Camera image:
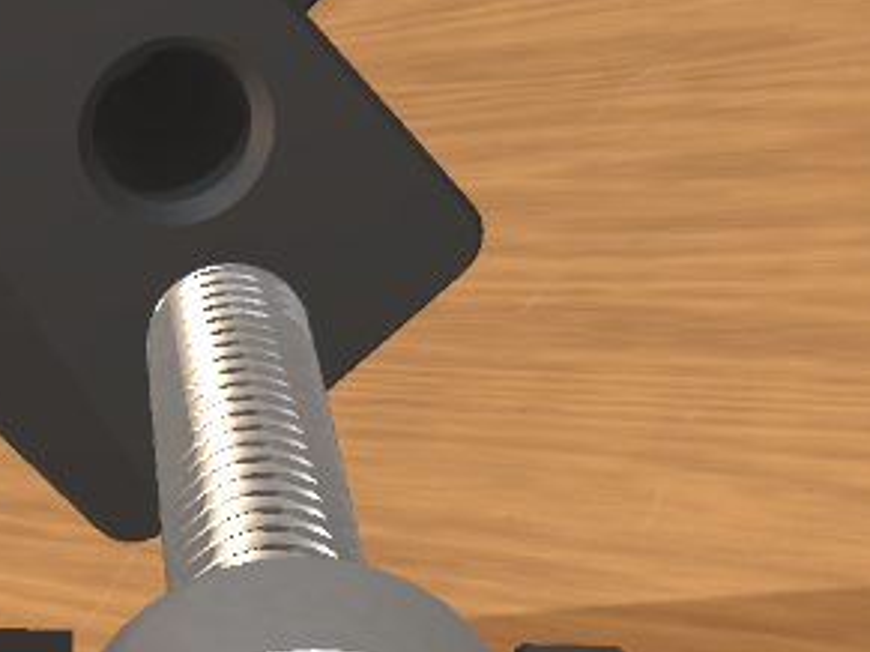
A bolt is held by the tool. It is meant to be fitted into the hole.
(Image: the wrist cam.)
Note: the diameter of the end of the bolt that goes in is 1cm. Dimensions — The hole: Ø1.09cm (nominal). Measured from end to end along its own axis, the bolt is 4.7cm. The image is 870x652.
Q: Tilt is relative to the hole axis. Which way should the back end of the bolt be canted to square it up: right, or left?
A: It should be canted right.

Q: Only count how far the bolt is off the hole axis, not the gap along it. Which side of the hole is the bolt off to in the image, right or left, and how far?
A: Left, 0.7 mm

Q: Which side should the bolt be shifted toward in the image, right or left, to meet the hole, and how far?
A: Right, 0.7 mm

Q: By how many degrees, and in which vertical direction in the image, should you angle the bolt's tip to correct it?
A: 2° down

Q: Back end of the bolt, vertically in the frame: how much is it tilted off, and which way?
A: 2°, down

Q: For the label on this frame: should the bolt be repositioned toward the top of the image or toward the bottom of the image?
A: Top

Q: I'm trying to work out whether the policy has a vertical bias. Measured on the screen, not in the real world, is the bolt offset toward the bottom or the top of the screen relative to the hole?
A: Bottom
